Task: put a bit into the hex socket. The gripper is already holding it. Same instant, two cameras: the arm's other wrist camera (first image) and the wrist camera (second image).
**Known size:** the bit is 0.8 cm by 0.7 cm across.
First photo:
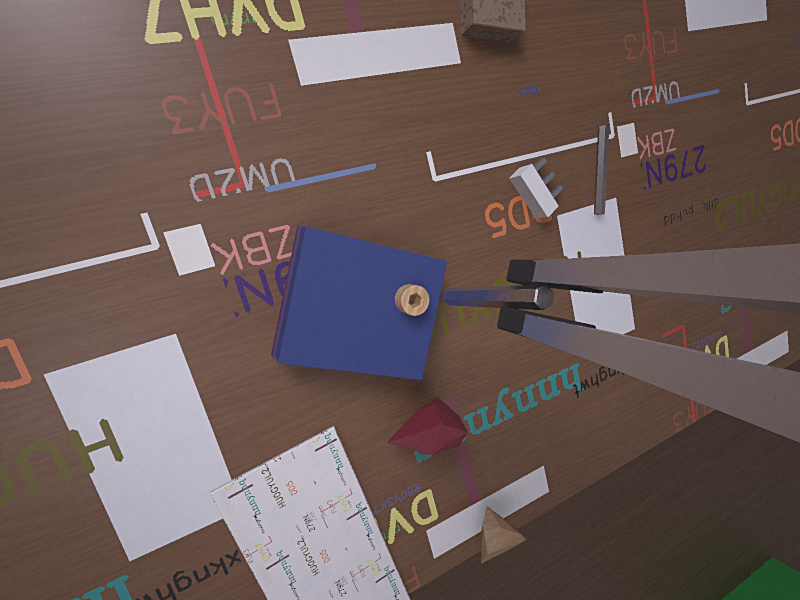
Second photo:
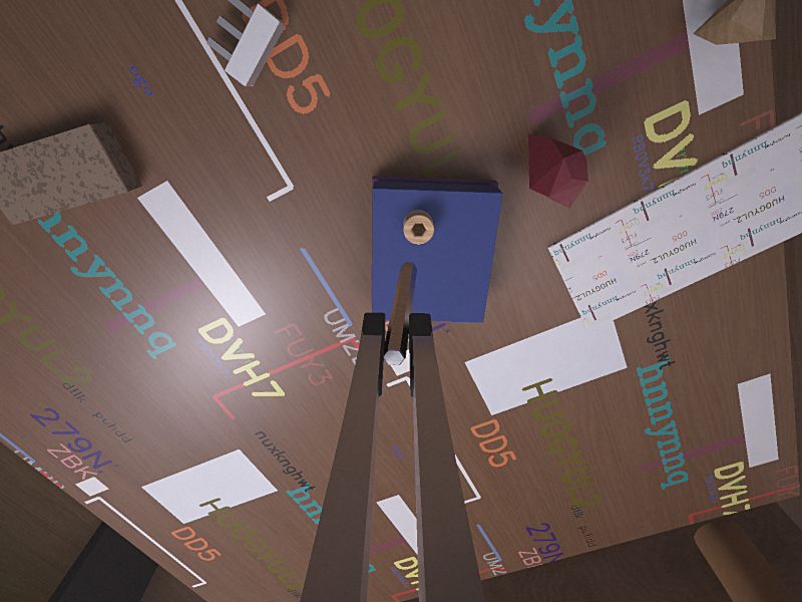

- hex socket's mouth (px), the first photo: [415, 300]
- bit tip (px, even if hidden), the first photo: [449, 296]
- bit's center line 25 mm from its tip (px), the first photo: [476, 296]
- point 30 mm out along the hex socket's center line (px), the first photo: [439, 307]
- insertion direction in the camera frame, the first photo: [-0.36, -0.10, 0.93]
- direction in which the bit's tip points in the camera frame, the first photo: [-0.32, 0.00, 0.95]
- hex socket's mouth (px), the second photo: [418, 229]
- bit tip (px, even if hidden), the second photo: [408, 268]
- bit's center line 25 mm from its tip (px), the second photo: [404, 294]
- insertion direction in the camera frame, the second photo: [0.00, -0.46, 0.89]
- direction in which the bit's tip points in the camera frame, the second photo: [0.09, -0.51, 0.86]
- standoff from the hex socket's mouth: 44.8 mm
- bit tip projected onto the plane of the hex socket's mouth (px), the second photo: [407, 236]
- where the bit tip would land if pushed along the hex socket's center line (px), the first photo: [411, 288]

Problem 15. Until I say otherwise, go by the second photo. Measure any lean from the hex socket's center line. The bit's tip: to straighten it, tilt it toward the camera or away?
Away, by 3°.

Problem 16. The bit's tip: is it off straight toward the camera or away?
Toward, by 3°.

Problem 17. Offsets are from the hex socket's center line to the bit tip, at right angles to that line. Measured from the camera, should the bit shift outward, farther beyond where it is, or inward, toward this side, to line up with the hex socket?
Inward

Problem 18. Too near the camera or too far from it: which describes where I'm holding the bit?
Too far from it.

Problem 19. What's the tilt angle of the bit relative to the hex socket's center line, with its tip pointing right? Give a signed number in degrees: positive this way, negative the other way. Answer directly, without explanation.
6

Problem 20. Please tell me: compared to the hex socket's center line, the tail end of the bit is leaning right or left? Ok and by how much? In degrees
6 degrees left

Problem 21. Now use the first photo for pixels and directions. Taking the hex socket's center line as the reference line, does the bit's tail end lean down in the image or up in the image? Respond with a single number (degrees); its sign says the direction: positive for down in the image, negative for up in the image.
-5
